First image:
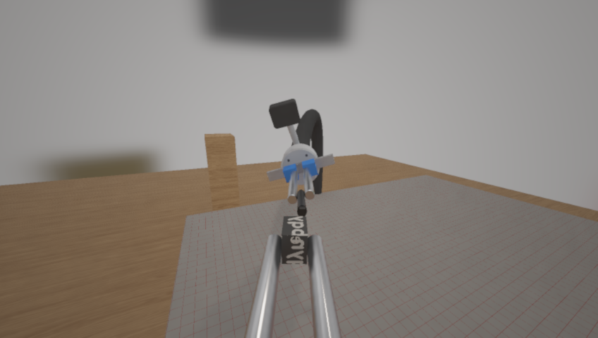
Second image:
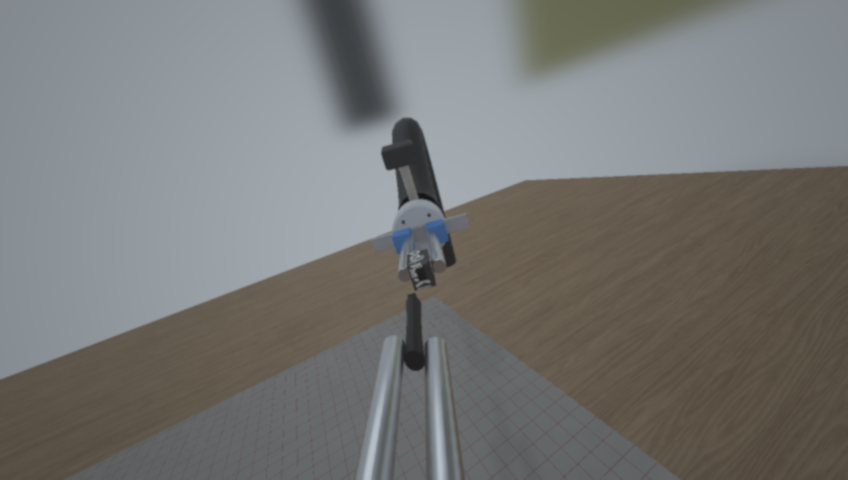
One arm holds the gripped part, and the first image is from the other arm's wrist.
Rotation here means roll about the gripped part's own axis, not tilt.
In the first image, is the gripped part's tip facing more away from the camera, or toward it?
Toward

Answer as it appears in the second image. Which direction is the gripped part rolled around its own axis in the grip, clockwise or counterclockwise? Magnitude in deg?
18 deg counterclockwise

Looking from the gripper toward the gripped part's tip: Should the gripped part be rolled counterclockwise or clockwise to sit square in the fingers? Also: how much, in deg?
18 deg clockwise
